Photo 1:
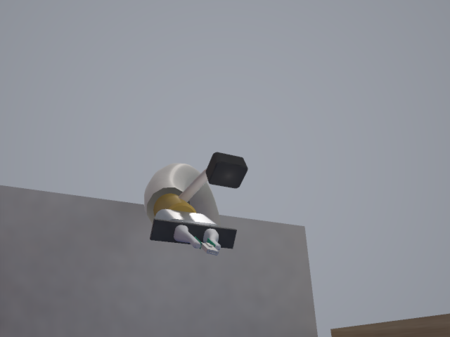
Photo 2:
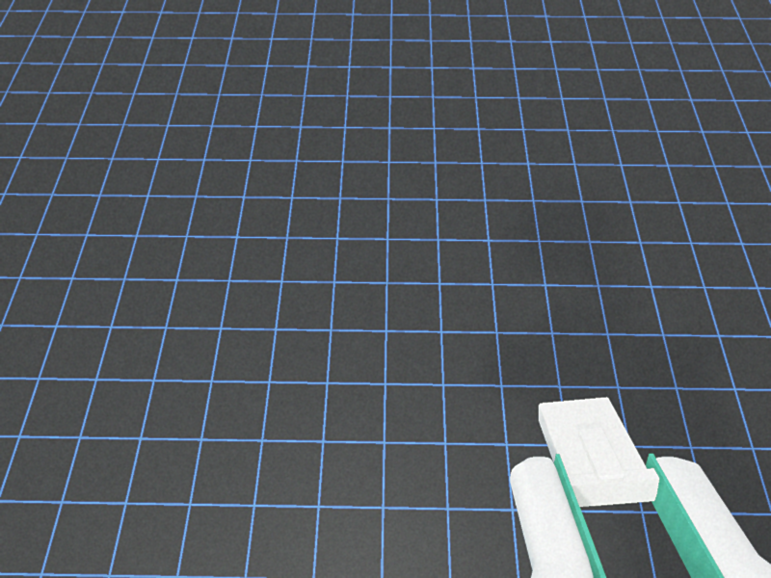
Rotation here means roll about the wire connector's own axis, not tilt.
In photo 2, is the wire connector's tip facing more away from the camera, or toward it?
Away

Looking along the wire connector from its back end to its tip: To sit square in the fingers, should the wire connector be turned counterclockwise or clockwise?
Clockwise

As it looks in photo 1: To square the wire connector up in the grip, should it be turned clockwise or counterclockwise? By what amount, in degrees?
Counterclockwise, 7 degrees

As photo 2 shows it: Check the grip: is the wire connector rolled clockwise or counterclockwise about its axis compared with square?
Counterclockwise

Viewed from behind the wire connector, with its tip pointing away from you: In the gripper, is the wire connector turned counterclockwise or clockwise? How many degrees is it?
Counterclockwise, 7 degrees
